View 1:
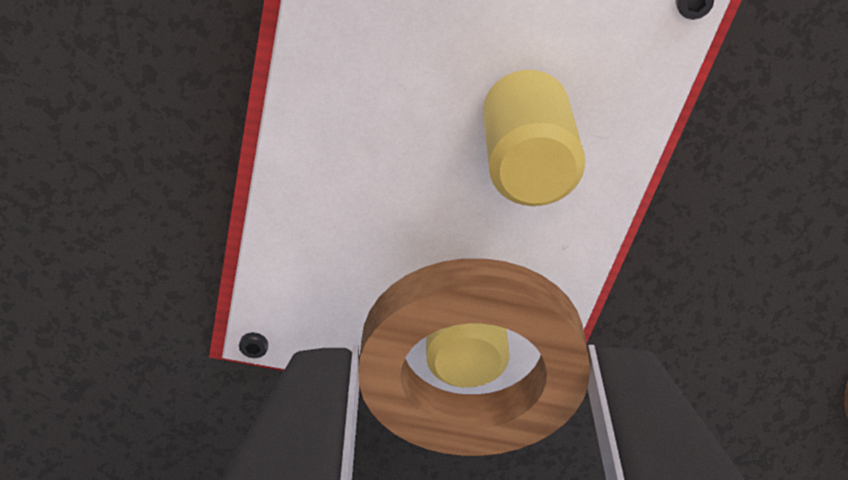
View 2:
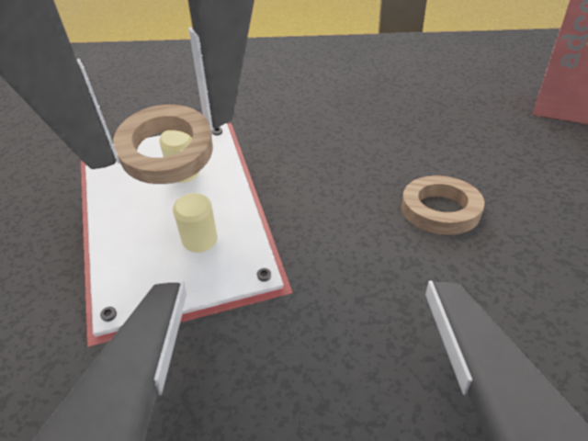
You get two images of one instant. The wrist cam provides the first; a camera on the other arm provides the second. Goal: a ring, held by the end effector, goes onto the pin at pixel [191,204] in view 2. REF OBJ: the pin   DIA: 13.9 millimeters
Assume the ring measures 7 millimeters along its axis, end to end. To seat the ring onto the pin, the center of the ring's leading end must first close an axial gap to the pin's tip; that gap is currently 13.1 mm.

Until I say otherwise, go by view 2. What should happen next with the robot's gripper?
Move the ring 3.7 mm to the right and 14.9 mm nearer to the camera. Then guide it straight on.
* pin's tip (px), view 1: x=468, y=363
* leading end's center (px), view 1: x=472, y=344
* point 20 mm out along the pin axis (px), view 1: x=473, y=454
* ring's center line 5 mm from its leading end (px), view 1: x=473, y=369
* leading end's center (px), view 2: x=166, y=150
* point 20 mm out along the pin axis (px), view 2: x=181, y=162
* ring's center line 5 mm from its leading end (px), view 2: x=163, y=139
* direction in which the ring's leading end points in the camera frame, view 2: [0.00, 0.59, 0.81]
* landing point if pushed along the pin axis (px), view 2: x=174, y=177
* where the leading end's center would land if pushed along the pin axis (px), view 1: x=468, y=289
